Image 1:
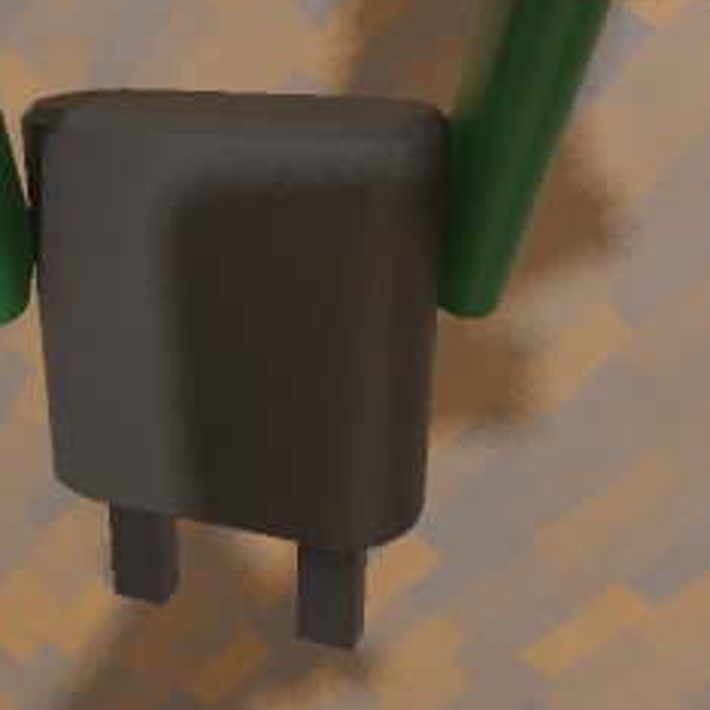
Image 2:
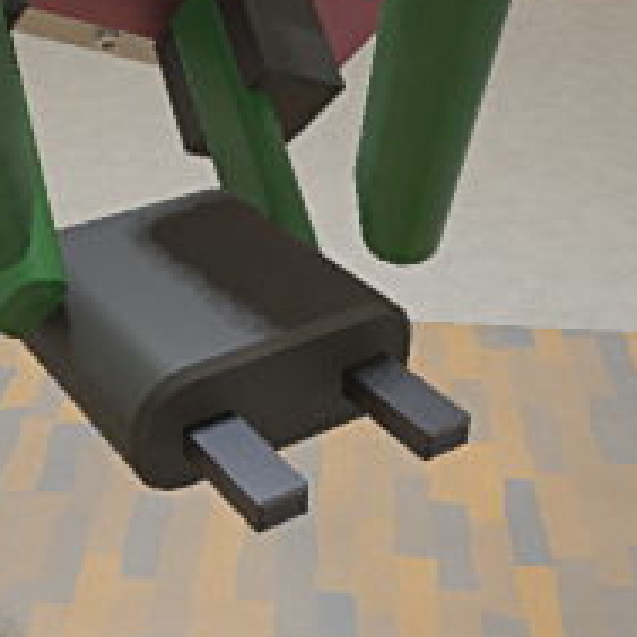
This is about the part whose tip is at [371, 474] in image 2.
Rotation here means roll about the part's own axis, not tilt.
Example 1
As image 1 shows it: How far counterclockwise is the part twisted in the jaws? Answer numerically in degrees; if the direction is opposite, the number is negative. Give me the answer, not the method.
-23
